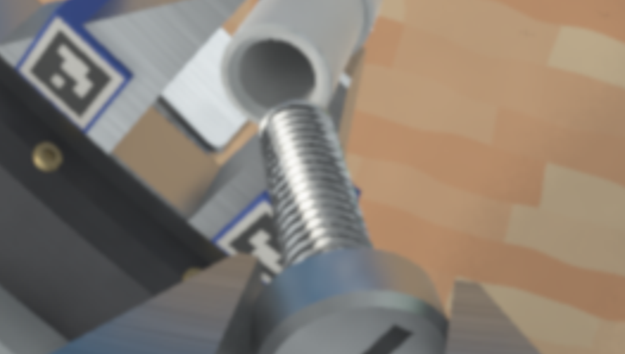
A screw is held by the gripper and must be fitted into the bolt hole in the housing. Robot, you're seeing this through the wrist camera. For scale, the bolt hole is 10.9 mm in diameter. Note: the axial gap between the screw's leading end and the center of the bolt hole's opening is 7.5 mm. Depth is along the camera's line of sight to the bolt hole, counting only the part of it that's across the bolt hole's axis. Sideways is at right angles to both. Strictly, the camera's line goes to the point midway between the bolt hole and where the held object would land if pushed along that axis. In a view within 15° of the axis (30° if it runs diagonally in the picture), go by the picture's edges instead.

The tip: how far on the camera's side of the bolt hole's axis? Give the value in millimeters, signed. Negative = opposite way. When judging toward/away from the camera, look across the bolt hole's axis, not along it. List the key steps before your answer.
Tip at [296, 130], bolt hole at [274, 79]
Gap along the axis ≈ 7.5 mm
Pushed straight in, it lands at [309, 103]
Its miss has a component of 4.0 px away from the camera
Scale that way ≈ 6.47 px/mm
Offset = 4.0 / 6.47 = 0.6 mm
Final answer: -0.6
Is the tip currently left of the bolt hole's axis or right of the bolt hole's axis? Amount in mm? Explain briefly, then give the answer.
Tip at [296, 130], bolt hole at [274, 79]
Gap along the axis ≈ 7.5 mm
Pushed straight in, it lands at [309, 103]
Its miss has a component of 41.8 px right
Scale that way ≈ 7.55 px/mm
Offset = 41.8 / 7.55 = 5.5 mm
Final answer: 5.5 mm right
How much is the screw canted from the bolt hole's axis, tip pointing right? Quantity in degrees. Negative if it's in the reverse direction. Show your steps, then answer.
Tip at [296, 130]
30 mm back along its center line: [339, 299]
If it were straight, that would be at [228, 280]
The difference has a component of 108.1 px right
At about 10.14 px/mm, that's 108.1 / 10.14 = 10.7 mm
Its rear end leans asin(10.7 / 30) = 21° that way, so its tip points left
Final answer: -21
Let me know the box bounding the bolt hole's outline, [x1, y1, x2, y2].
[235, 42, 314, 116]
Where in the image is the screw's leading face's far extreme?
[282, 160]
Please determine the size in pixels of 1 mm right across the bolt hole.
7.6
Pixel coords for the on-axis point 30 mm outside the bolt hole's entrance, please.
[203, 207]
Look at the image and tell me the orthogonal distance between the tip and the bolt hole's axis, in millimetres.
5.6
